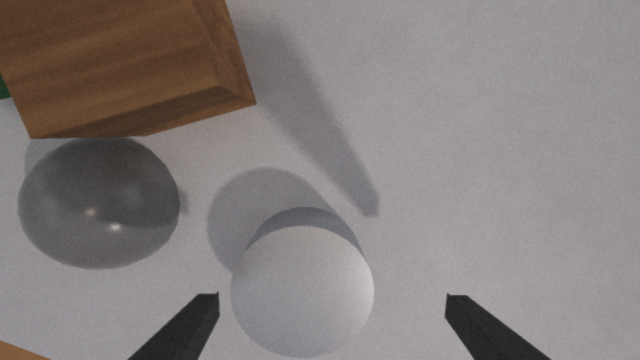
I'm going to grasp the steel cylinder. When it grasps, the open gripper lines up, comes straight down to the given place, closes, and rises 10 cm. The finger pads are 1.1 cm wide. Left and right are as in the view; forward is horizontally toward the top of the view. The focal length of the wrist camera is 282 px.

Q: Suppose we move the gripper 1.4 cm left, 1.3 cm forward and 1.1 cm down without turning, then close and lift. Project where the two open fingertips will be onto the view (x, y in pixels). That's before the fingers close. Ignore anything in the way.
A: (193, 262) and (405, 264)

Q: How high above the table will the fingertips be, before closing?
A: 3.6 cm

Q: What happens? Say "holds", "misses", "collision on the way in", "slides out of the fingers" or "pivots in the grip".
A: misses

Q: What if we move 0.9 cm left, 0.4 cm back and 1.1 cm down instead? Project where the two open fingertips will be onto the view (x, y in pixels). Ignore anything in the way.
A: (208, 298) and (415, 299)

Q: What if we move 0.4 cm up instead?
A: (216, 309) and (449, 310)

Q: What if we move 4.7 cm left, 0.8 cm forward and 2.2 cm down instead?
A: (136, 263) and (332, 265)
